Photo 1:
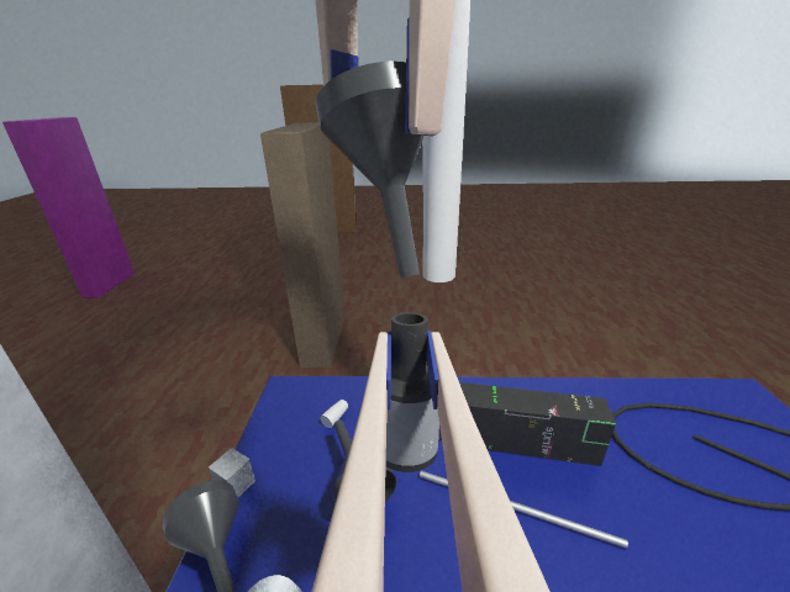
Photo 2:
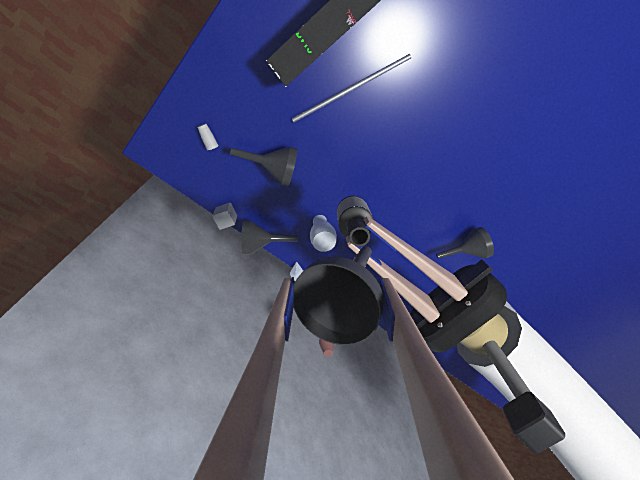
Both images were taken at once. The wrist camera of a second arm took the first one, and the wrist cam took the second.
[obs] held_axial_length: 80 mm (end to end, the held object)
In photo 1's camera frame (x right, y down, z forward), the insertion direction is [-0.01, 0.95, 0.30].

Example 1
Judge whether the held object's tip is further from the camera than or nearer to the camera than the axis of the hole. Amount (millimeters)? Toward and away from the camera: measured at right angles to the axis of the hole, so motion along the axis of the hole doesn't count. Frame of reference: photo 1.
4.1 mm nearer

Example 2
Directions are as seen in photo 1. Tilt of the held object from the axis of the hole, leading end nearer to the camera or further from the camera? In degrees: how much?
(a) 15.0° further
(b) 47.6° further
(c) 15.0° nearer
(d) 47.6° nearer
c

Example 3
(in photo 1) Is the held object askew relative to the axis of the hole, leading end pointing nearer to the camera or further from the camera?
Nearer

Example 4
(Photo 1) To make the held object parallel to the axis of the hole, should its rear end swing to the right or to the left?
Right

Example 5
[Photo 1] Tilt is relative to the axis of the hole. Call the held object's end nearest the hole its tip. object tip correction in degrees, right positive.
-12.9
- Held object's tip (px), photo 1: (410, 276)
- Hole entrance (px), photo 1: (409, 318)
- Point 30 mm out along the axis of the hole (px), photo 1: (411, 256)
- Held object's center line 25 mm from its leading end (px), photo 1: (398, 220)
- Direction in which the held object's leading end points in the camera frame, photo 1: [0.20, 0.98, 0.03]
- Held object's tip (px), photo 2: (366, 251)
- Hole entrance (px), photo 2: (359, 237)
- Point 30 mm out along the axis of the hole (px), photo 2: (363, 251)
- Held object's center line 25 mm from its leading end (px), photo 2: (358, 264)
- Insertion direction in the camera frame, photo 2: [0.01, -0.38, 0.92]
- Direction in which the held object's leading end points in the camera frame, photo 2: [0.35, -0.35, 0.87]
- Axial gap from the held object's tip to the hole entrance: 21.8 mm
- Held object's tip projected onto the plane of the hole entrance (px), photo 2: (362, 240)
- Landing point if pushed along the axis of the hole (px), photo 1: (408, 321)

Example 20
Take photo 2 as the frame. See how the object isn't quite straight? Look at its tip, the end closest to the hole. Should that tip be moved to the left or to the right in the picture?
Left

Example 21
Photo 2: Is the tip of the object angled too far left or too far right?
Too far right
